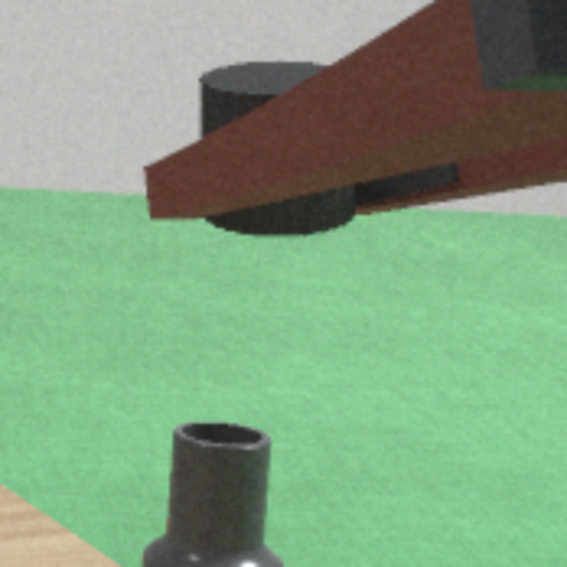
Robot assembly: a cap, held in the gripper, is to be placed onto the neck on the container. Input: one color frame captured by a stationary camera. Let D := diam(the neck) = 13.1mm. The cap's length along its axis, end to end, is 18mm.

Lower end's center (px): x=277, y=214
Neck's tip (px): x=222, y=433
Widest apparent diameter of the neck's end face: 99 px
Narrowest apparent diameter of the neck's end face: 25 px
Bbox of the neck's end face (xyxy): [173, 420, 271, 447]
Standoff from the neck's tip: 31.3 mm
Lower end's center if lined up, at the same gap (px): x=238, y=200
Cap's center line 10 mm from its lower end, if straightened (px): x=283, y=135
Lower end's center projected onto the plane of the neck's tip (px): x=260, y=457
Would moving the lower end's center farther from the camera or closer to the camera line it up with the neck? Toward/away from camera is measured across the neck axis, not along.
Farther
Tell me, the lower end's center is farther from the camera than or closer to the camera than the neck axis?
Closer
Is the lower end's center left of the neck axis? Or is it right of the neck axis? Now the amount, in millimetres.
5.1 mm right
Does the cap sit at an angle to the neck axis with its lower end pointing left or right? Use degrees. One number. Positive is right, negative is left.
4.7
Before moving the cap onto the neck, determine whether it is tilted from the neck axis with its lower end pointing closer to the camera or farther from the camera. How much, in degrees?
8.9° farther
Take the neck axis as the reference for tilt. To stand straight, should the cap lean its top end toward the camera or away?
away
